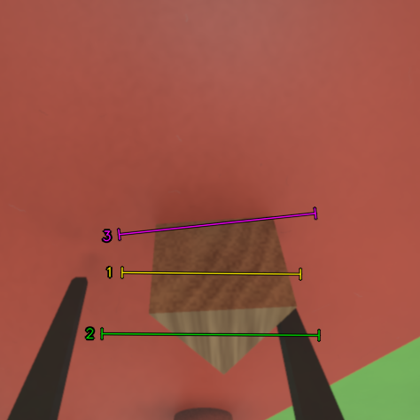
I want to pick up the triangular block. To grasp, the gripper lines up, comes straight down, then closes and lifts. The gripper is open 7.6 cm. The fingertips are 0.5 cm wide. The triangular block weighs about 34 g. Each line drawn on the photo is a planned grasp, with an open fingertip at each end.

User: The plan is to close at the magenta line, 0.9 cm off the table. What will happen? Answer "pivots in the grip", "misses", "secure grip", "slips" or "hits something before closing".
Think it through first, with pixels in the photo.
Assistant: Open fingertips: (119, 234) and (315, 213)
Way in: clear.
Between the pads: nothing. They close 0.3 cm to the side of it.
Answer: misses
